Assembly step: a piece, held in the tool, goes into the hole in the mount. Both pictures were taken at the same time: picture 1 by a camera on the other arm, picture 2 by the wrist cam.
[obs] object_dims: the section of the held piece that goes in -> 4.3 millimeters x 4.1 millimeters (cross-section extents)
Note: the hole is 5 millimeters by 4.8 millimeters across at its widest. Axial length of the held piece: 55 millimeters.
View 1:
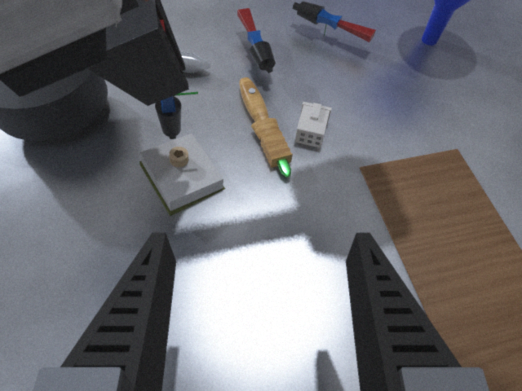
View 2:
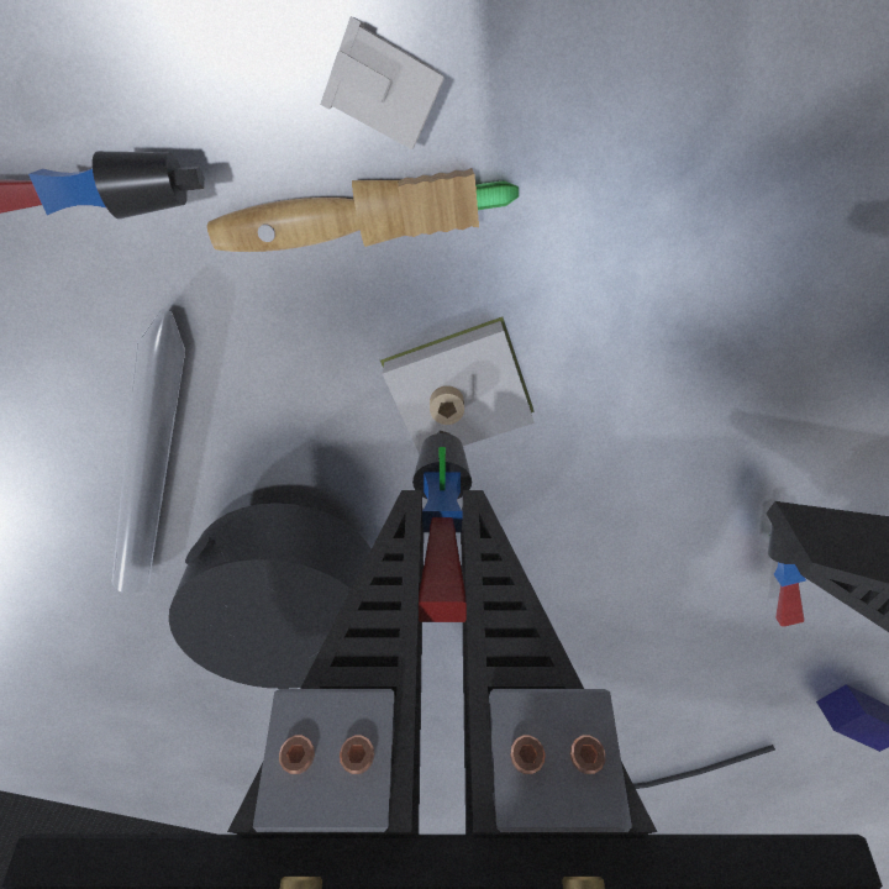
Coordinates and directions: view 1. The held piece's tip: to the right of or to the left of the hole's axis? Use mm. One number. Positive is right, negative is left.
-2.1

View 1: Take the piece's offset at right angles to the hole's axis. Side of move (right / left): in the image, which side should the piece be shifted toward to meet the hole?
Right

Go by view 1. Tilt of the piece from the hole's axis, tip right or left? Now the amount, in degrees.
2 degrees right

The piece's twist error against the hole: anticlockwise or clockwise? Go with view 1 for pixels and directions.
The twist error is clockwise.

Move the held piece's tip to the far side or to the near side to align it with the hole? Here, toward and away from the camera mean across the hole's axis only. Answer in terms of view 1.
near side

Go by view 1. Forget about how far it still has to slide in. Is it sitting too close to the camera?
No
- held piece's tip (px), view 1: (172, 136)
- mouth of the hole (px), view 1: (178, 153)
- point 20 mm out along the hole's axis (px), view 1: (176, 123)
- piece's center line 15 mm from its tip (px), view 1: (169, 112)
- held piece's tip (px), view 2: (442, 437)
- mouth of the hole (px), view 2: (447, 409)
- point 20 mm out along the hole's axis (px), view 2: (448, 449)
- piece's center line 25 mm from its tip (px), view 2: (442, 500)
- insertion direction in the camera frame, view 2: [-0.01, -0.50, 0.87]
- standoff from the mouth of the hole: 10.8 mm
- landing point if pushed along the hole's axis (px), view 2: (441, 416)
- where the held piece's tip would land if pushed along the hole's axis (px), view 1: (174, 151)
